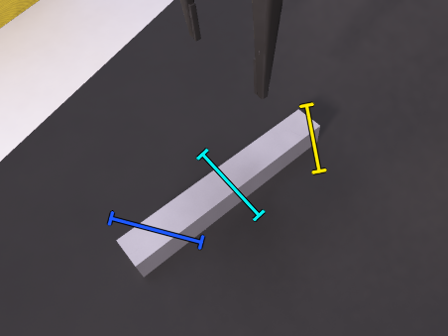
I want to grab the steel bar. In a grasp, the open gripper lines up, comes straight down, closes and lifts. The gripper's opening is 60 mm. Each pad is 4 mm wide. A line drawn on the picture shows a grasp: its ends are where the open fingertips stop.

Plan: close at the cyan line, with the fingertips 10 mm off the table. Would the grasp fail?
No
